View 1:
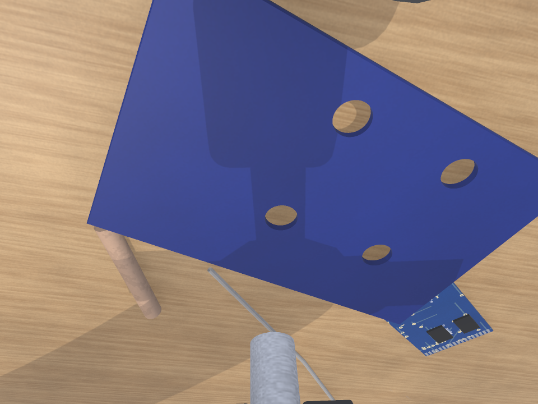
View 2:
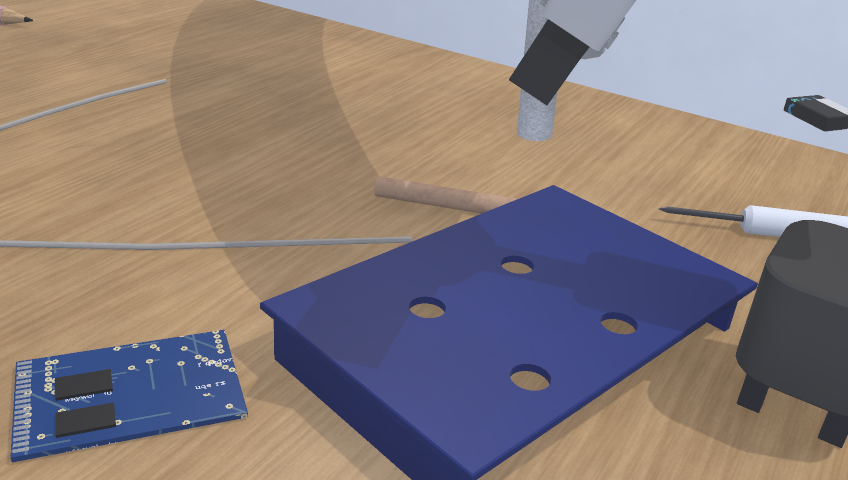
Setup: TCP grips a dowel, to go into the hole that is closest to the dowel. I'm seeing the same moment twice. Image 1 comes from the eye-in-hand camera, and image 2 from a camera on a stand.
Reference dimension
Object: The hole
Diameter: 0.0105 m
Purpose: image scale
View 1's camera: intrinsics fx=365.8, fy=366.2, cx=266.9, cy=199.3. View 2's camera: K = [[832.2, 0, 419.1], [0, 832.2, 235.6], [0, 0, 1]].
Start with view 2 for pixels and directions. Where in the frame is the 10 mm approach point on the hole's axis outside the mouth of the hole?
[521, 236]
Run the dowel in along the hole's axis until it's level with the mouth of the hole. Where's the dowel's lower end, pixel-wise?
[515, 257]
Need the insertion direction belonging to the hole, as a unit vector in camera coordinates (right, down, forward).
[-0.07, 0.86, 0.50]
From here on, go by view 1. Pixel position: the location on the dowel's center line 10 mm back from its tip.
[274, 389]
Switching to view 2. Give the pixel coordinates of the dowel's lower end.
[534, 134]
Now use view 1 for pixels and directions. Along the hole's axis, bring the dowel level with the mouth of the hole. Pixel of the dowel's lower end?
[268, 222]
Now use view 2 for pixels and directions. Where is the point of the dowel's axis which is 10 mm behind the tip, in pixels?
[537, 101]
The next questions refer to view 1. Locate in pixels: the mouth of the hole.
[281, 218]
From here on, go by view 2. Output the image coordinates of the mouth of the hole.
[517, 264]
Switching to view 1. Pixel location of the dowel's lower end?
[272, 343]
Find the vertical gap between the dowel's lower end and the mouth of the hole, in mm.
42 mm
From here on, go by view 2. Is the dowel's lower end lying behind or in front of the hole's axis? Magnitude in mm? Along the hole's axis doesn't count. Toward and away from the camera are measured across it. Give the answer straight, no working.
Behind, 4 mm
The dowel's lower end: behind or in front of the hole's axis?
Behind
